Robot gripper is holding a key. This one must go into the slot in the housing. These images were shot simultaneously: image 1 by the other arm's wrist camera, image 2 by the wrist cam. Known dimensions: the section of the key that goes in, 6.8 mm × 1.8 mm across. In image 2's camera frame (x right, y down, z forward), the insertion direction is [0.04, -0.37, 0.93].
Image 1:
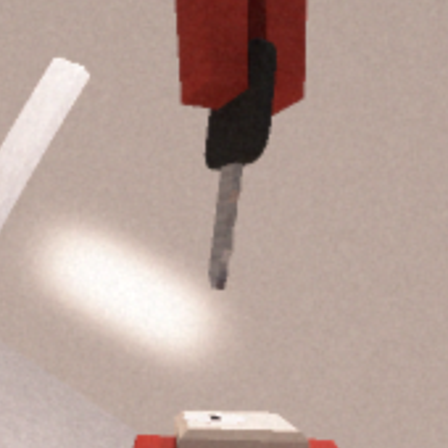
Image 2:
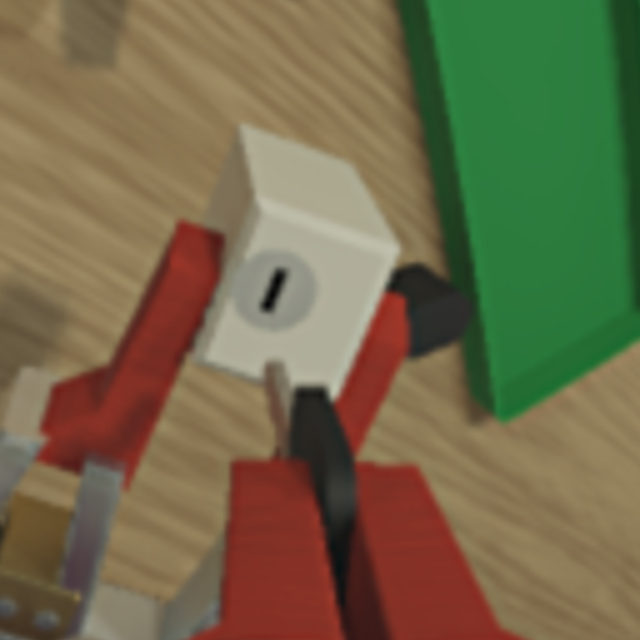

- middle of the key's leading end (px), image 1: (217, 289)
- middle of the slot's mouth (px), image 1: (215, 418)
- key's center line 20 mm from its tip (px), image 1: (229, 186)
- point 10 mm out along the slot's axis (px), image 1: (217, 367)
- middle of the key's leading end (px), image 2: (270, 372)
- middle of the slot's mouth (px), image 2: (274, 290)
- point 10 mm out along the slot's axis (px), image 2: (278, 312)
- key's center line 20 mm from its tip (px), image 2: (292, 445)
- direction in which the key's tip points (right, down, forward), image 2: [-0.03, -0.43, 0.90]
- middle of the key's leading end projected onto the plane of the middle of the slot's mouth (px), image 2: (260, 312)
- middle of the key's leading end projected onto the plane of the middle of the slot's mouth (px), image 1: (213, 420)
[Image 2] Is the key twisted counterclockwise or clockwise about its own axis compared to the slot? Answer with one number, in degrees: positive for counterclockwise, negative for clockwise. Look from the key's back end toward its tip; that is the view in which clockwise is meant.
18
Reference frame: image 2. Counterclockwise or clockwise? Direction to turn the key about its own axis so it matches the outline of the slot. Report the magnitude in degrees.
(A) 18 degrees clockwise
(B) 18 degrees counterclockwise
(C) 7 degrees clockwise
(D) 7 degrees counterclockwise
A
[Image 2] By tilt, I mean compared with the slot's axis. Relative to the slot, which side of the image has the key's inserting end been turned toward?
Left
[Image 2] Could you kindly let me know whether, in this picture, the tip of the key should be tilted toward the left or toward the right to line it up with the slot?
The tip should be tilted toward the right.
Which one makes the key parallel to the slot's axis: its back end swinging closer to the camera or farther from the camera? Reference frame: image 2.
closer
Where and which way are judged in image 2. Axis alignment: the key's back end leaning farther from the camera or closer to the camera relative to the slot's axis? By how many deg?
5 degrees farther
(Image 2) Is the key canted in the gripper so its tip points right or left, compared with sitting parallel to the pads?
left
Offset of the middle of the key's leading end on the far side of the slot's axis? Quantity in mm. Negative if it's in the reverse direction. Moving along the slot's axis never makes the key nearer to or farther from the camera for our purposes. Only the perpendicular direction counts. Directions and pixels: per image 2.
2.9
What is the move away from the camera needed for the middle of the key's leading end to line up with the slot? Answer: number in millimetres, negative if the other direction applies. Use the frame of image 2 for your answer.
-2.9
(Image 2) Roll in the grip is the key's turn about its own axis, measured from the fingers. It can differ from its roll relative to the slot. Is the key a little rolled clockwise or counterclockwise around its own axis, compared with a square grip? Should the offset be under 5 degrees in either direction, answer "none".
none
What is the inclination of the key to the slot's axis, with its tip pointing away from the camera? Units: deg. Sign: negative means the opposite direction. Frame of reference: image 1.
2
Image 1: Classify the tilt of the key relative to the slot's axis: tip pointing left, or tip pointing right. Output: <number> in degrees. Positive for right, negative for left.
-6
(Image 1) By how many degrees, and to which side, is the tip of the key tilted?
6° to the left
